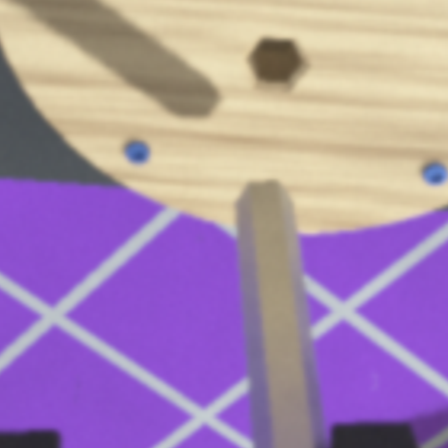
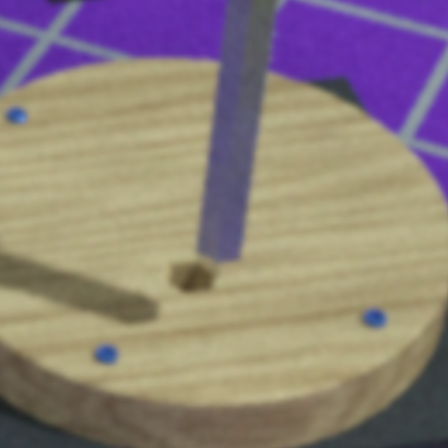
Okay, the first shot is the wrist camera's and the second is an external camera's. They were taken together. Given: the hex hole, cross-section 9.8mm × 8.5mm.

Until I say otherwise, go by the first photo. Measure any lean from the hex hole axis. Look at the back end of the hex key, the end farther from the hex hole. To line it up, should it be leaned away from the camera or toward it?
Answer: Away
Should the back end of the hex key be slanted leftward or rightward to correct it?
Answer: It should be slanted leftward.
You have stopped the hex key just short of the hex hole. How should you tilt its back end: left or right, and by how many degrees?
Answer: Left, 3°
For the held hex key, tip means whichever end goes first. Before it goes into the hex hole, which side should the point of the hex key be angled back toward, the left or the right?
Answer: It should be angled back toward the right.
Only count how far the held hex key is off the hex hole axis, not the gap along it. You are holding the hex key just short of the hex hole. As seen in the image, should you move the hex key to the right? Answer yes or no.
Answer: Yes
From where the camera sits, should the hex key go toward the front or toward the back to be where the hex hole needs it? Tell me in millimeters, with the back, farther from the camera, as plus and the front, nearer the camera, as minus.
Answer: -14 mm
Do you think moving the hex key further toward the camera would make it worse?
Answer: No
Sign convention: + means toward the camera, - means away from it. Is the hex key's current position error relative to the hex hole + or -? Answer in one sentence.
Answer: The error is -.
